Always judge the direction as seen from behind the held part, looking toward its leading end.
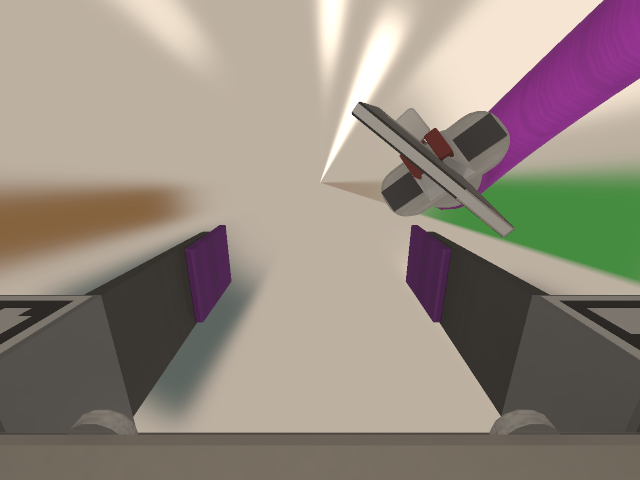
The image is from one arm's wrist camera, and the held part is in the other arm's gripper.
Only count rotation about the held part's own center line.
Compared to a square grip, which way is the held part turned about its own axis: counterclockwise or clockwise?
clockwise
